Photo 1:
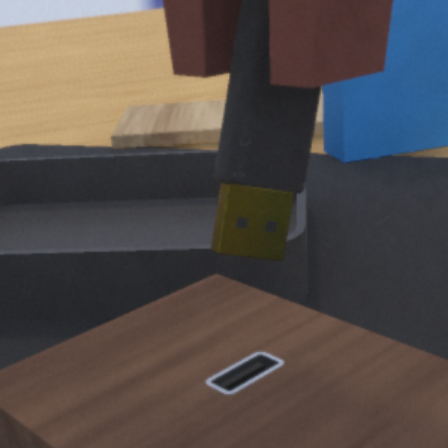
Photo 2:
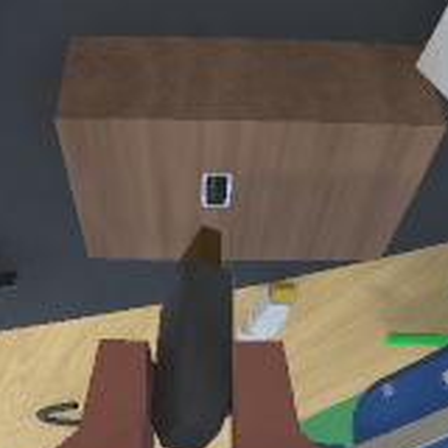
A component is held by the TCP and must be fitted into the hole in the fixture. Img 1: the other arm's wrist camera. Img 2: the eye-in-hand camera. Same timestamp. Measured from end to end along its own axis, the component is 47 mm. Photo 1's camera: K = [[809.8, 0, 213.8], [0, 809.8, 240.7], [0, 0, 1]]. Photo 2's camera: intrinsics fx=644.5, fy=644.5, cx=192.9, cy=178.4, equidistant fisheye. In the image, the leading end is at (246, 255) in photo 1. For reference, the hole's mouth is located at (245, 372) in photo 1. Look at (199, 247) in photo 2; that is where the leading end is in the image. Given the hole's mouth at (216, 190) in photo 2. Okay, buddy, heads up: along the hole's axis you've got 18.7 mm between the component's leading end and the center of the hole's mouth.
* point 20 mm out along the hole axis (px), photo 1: (238, 266)
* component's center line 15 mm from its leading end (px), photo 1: (260, 169)
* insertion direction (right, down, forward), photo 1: [0.07, 0.93, 0.37]
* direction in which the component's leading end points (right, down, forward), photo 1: [-0.15, 0.98, 0.12]
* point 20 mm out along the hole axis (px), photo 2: (217, 265)
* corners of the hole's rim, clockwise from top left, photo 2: (206, 174), (228, 175), (225, 205), (205, 204)
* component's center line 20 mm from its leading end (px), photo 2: (195, 315)
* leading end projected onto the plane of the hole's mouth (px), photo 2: (199, 175)
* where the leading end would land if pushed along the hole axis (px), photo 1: (252, 351)
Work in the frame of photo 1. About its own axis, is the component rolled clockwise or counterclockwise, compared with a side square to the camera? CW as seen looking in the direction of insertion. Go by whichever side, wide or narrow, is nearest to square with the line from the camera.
counterclockwise
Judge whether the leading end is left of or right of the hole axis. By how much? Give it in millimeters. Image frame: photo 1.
right, 1.5 mm
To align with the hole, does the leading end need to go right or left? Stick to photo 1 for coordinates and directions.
left
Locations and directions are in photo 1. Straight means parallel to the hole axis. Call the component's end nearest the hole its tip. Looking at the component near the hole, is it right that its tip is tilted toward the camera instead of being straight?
Yes
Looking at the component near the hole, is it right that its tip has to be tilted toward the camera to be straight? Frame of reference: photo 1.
No
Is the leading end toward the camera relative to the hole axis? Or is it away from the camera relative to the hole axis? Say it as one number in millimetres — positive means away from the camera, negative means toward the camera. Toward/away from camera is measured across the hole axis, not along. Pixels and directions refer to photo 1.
+7.1
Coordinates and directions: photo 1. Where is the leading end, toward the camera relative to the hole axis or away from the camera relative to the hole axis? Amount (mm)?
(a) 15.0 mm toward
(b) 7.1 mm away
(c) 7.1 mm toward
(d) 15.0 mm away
b
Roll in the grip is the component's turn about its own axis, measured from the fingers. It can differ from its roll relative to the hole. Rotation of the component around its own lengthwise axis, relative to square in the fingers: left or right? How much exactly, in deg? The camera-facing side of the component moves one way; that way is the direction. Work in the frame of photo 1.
left, 29 degrees
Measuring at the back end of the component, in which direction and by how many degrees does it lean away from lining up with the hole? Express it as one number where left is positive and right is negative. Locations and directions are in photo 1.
-13°
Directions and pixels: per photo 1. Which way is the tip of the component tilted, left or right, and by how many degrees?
Left, 13 degrees
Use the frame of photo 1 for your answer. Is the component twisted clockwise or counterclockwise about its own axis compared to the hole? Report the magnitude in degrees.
clockwise, 26 degrees
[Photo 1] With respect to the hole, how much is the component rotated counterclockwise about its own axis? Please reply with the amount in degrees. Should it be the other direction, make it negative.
-26
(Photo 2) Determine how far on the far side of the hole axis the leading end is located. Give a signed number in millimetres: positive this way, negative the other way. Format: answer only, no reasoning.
-6.1
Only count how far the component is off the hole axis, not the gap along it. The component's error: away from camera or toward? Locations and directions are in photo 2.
Toward the camera.
